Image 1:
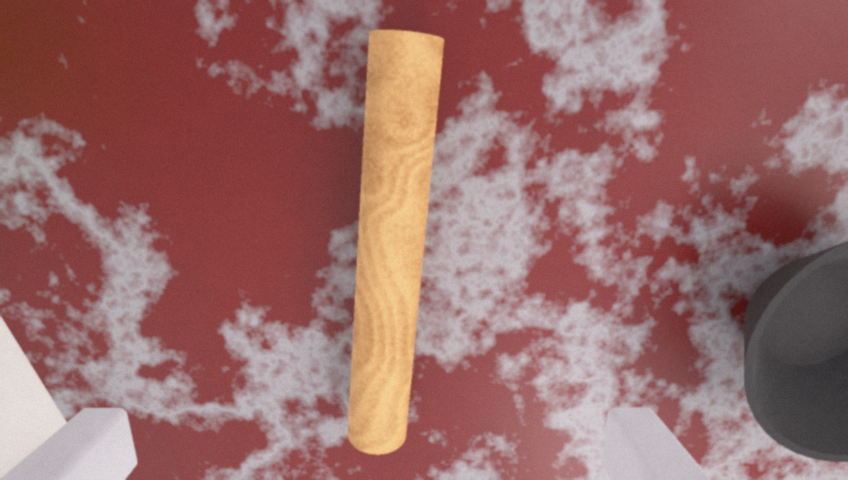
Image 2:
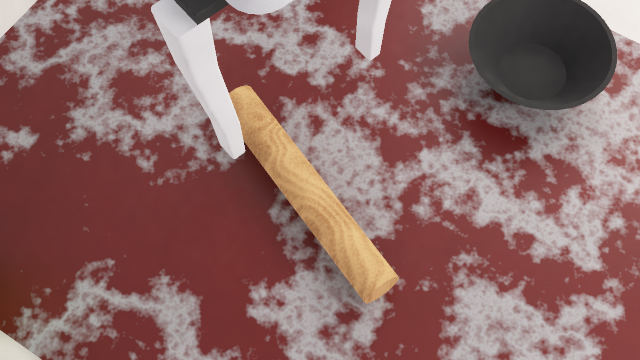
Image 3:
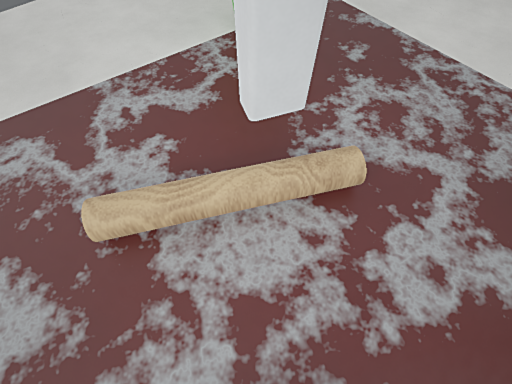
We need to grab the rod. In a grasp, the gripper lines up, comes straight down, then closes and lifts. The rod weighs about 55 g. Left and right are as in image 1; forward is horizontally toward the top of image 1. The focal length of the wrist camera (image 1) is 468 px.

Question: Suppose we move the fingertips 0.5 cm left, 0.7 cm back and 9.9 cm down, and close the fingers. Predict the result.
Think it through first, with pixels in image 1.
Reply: Open fingertips: (274, 276) and (495, 276)
Their height above the table: 2.2 cm
Way in: clear.
The fingers overlap it by 0.5 cm from their tips.
They meet a corner or a slope.
That's too steep for friction to hold.
Answer: It slips out of the fingers as they lift.
